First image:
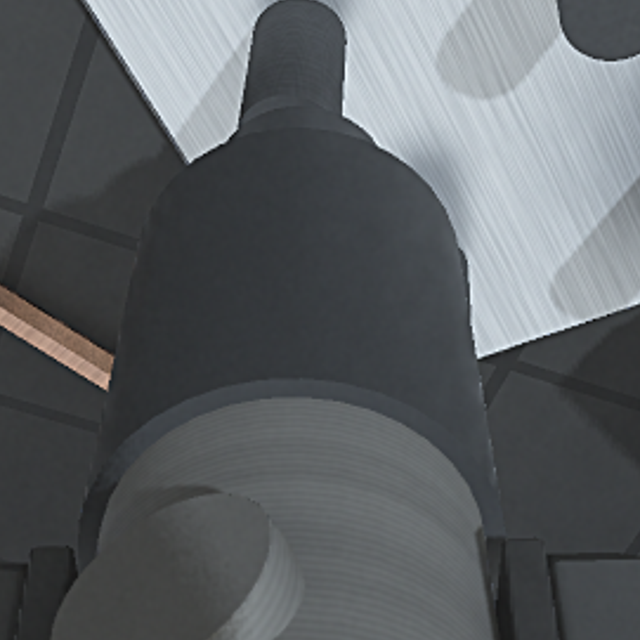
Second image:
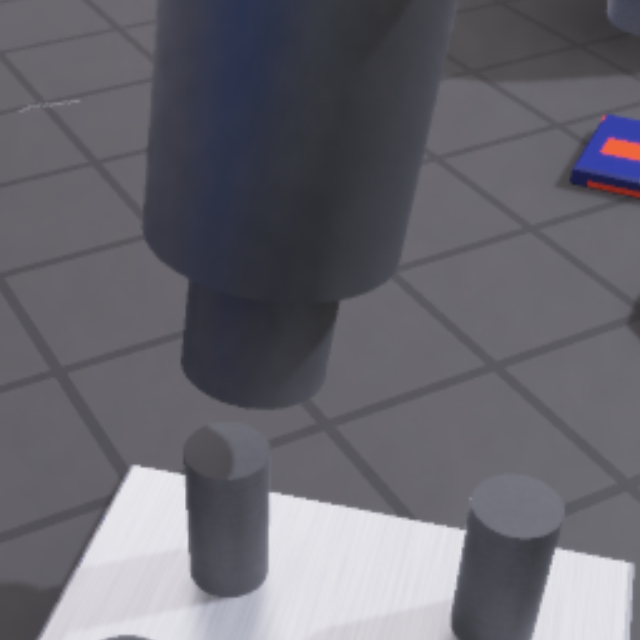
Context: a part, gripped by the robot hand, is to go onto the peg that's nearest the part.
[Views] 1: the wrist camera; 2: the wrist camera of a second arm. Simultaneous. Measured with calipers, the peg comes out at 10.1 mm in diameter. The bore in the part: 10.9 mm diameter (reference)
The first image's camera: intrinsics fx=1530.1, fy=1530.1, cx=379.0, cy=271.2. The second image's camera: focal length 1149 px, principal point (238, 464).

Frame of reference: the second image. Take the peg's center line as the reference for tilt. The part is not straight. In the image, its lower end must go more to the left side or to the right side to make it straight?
right
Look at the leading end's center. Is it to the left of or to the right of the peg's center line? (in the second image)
right
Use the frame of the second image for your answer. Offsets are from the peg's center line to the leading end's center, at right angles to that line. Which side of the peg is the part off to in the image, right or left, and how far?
Right, 3.1 mm
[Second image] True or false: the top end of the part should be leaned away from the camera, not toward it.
False
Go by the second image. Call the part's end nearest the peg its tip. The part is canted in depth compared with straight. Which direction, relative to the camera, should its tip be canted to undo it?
Away from the camera
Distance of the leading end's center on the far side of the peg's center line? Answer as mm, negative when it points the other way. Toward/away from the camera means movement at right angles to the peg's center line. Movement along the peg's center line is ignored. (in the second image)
0.5
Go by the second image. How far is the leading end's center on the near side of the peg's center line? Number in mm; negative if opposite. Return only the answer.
-0.5
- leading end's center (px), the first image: (301, 185)
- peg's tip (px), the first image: (288, 140)
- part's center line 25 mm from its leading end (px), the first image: (297, 334)
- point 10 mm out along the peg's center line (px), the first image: (281, 198)
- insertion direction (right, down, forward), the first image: [0.01, -0.60, 0.80]
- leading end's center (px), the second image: (253, 368)
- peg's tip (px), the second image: (226, 450)
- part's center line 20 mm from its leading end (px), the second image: (277, 200)
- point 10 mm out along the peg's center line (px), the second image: (225, 382)
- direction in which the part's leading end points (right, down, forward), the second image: [-0.11, 0.77, 0.62]
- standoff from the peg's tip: 11.5 mm
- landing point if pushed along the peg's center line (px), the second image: (253, 446)
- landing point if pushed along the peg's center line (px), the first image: (307, 118)
